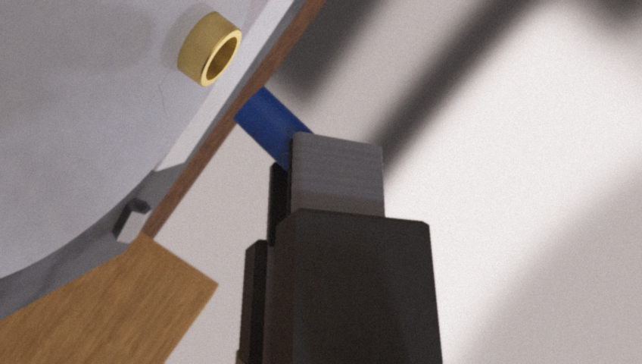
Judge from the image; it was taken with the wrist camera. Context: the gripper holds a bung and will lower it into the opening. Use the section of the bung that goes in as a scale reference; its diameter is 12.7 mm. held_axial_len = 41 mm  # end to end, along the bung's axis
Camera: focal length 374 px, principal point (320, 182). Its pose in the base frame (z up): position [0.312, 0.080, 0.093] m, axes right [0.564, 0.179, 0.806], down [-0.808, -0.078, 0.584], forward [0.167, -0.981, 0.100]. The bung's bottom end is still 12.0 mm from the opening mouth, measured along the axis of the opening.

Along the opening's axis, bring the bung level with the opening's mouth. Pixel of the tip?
(210, 74)

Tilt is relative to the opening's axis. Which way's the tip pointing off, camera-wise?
Toward the camera.

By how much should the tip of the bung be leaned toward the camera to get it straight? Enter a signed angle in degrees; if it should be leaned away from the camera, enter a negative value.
-4°

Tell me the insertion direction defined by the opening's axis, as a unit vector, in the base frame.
[0.00, 0.00, -1.00]

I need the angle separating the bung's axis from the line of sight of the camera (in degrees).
84 deg

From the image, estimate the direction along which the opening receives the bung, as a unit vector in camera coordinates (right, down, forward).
[-0.81, -0.58, -0.10]

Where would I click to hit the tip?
(248, 103)

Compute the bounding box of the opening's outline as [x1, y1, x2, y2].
[206, 36, 237, 80]

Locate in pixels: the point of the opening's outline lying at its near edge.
(215, 53)

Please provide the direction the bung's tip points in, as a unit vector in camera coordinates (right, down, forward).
[-0.71, -0.68, -0.17]

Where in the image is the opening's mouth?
(221, 59)

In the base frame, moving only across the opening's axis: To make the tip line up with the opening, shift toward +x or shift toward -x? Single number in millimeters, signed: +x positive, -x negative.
5.0

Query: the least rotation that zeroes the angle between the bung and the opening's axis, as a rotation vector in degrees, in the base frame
[-5, 7, 0]

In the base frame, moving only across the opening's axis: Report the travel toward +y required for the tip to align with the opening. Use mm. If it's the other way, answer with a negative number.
0.6

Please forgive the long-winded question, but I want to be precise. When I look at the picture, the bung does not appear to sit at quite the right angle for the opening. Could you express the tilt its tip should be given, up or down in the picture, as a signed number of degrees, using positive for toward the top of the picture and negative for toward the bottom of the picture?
-8°

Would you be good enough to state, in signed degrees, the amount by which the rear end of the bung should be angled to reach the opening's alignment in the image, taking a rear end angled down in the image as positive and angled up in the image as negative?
-8°

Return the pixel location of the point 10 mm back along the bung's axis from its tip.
(277, 130)

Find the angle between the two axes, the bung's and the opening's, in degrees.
9 deg
